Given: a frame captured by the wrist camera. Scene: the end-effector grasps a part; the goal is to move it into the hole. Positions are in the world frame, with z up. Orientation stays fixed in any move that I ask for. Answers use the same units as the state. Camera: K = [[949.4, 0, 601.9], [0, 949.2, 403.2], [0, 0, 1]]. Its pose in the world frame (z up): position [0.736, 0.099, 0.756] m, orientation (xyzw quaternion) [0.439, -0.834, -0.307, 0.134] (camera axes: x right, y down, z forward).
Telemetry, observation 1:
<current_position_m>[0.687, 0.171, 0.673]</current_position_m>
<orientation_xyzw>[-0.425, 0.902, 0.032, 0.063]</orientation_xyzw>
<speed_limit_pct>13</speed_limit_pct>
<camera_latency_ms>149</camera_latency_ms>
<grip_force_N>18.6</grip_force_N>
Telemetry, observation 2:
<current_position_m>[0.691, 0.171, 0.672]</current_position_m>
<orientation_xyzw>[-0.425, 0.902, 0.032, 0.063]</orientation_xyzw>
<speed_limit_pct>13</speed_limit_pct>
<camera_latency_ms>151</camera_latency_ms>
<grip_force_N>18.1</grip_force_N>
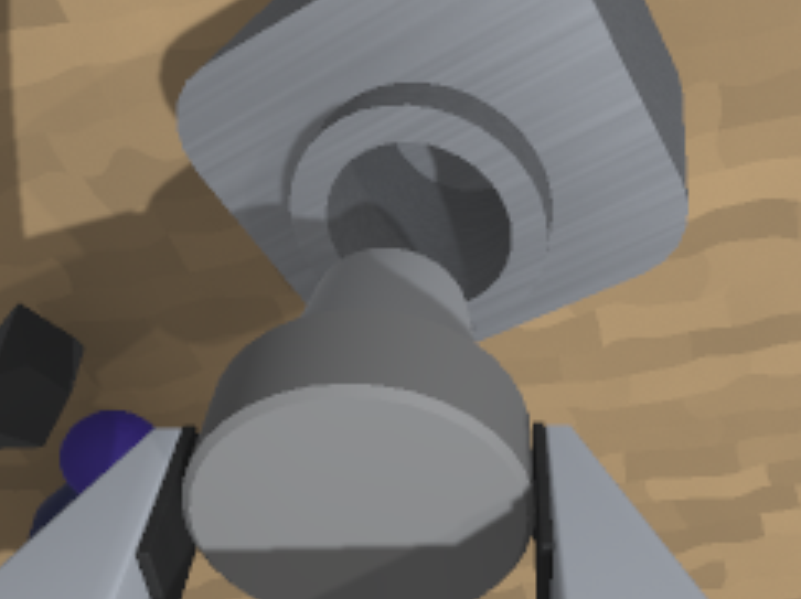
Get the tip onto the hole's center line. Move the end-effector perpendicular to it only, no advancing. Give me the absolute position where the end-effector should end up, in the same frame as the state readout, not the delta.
[0.695, 0.164, 0.672]

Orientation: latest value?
[-0.425, 0.902, 0.032, 0.063]

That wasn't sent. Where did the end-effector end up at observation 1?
[0.687, 0.171, 0.673]

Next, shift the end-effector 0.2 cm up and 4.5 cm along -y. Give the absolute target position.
[0.691, 0.126, 0.674]
